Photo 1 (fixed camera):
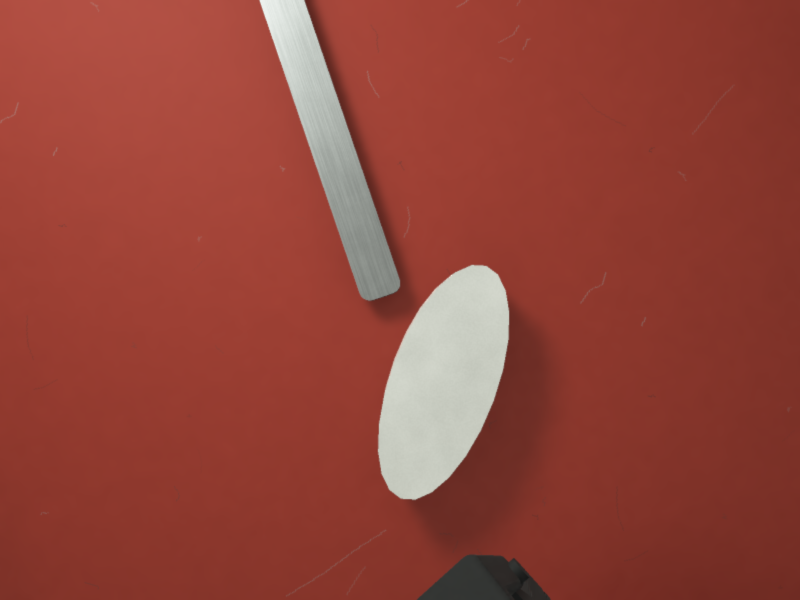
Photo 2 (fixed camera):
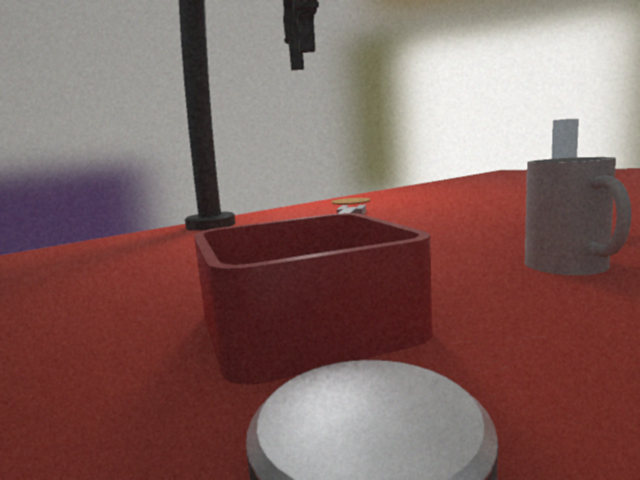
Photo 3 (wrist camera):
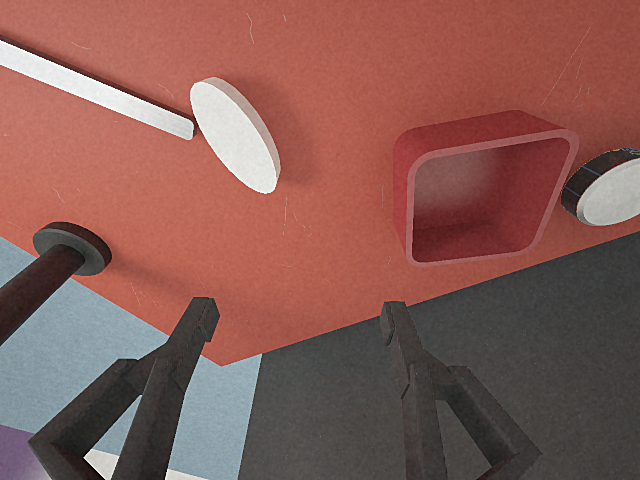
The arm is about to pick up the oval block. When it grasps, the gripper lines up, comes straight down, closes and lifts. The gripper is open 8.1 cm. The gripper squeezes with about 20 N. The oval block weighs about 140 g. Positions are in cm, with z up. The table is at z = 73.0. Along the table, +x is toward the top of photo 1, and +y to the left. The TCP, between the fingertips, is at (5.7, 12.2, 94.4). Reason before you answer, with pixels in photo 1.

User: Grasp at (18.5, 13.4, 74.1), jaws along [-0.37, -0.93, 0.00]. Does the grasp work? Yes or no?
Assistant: Open fingertips: (416, 231) and (563, 290)
Their height above the table: 1.1 cm
Way in: clear.
The fingers overlap it by 2.2 cm from their tips.
They meet a corner or a slope.
That's too steep for friction to hold.
Answer: No
